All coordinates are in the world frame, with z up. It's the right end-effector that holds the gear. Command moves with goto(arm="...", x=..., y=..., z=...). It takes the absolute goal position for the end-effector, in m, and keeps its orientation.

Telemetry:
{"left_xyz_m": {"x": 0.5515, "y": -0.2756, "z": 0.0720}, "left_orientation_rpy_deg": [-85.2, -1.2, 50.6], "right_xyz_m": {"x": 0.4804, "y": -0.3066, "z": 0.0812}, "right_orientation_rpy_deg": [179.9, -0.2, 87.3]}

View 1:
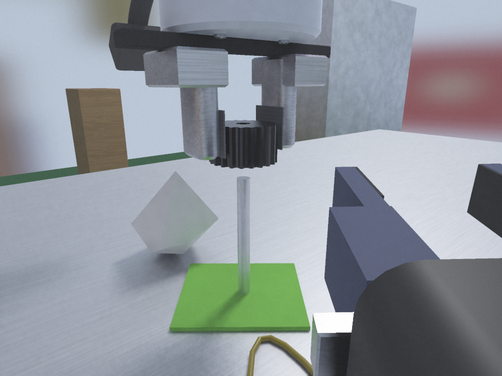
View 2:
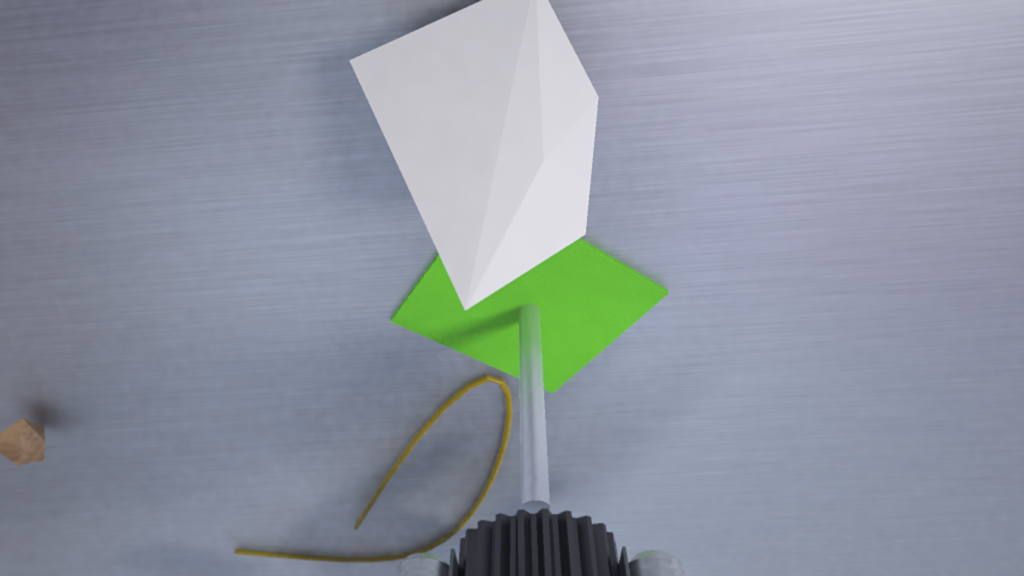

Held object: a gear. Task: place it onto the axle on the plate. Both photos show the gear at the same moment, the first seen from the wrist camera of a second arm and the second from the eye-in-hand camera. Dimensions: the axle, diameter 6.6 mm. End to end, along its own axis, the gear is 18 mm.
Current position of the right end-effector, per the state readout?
{"x": 0.4804, "y": -0.3066, "z": 0.0812}
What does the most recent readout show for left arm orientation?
[-85.2, -1.2, 50.6]
